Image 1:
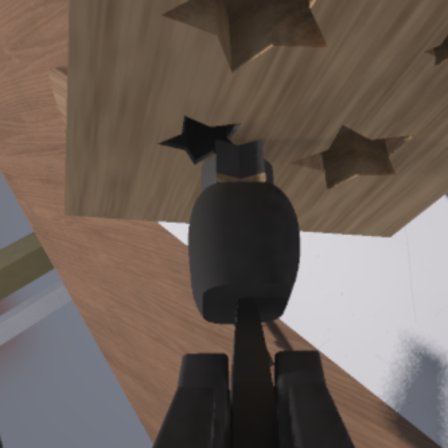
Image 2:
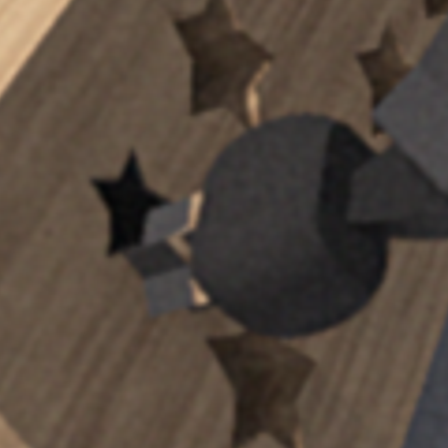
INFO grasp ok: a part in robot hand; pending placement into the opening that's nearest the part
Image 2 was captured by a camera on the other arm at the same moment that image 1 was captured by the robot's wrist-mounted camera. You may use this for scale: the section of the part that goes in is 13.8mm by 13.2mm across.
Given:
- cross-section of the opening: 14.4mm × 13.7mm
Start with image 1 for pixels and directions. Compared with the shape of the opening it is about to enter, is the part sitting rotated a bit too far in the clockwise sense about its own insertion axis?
No
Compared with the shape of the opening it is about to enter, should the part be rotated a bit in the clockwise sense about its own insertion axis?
Yes
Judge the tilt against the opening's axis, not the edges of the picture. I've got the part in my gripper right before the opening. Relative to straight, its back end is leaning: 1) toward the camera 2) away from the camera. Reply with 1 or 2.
1
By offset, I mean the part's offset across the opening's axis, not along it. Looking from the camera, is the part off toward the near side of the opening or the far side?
Far side
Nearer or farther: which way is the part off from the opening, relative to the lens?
Farther
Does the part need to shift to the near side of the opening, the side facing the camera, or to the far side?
near
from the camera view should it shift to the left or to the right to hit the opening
to the left
